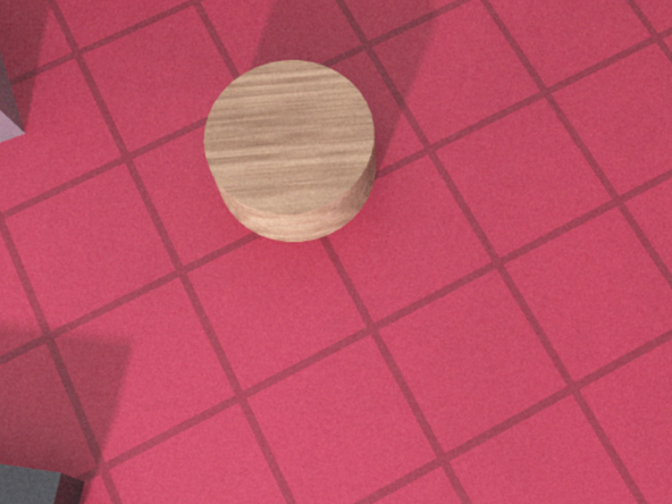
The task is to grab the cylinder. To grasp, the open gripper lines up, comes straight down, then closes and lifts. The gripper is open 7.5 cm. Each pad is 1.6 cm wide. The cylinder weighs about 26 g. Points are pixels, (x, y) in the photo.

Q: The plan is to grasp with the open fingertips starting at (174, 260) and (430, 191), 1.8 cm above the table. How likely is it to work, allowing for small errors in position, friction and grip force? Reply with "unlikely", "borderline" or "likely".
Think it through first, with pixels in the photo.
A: Way in: clear.
The fingers overlap it by 0.5 cm from their tips.
They meet a corner or a slope.
That's too steep for friction to hold.
Answer: unlikely
